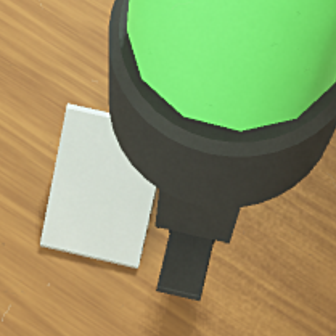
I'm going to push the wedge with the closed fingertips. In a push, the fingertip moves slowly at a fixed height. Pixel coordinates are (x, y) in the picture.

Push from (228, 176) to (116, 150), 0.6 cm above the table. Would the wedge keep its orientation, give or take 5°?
No.
